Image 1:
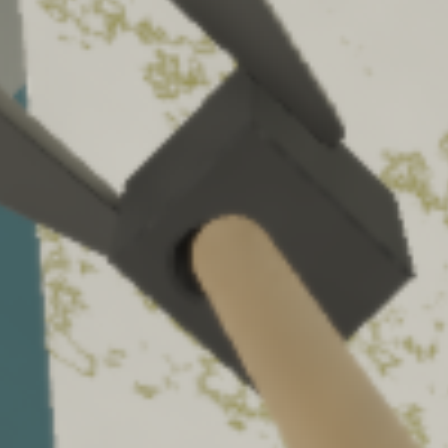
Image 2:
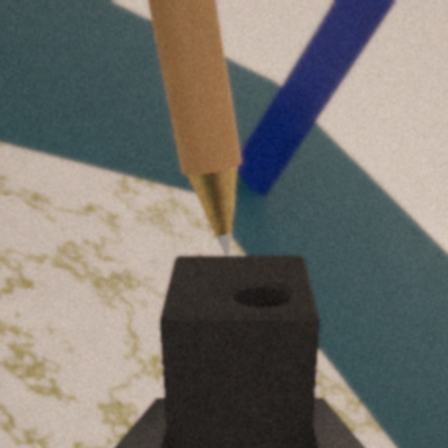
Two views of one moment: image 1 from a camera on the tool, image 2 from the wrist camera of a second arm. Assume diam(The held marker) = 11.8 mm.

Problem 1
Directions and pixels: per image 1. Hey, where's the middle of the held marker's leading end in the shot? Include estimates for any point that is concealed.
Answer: [215, 228]
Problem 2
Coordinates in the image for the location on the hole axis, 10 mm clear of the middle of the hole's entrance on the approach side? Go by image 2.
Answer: [262, 250]
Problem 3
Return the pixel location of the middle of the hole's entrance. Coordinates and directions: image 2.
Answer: [261, 293]
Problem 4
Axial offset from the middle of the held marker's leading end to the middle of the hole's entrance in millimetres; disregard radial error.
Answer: 11.5 mm
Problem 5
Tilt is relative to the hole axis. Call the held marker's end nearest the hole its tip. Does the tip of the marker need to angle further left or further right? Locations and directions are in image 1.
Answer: Further right
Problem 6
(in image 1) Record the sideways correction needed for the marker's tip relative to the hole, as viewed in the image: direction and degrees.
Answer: Right, 9°
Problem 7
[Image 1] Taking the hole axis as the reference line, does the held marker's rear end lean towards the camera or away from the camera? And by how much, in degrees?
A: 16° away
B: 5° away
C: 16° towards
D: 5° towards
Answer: D
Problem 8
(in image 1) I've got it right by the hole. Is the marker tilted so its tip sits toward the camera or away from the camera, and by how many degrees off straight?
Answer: Tip away from the camera, 5°
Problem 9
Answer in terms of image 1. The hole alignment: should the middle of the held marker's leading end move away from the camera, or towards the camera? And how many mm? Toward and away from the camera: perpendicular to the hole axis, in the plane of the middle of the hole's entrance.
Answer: 9.7 mm away
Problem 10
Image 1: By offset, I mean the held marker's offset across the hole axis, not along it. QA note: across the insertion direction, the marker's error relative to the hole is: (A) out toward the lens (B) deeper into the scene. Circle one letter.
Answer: A
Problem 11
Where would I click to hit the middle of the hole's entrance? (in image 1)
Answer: [212, 264]
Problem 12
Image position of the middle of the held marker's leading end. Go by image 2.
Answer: [227, 253]
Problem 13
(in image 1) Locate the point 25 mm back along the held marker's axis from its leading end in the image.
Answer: [240, 268]
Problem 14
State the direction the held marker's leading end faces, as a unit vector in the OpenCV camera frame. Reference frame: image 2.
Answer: [0.16, 0.88, 0.45]
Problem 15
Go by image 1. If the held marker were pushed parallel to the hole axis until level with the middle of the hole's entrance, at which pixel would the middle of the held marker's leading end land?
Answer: [216, 206]
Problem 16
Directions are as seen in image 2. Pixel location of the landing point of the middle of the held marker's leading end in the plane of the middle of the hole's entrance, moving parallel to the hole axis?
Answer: [227, 304]
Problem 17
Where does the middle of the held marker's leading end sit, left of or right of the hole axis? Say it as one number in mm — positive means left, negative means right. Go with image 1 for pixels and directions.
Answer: -0.3
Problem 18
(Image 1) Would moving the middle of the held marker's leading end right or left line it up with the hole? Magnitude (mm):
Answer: 0.3 mm left
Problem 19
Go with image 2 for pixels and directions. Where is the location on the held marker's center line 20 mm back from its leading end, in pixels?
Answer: [209, 153]
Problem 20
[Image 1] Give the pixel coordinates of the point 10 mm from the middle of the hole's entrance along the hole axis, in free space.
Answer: [211, 284]
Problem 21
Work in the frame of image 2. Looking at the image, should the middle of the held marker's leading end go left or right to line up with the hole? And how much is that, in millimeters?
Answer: 7.5 mm right
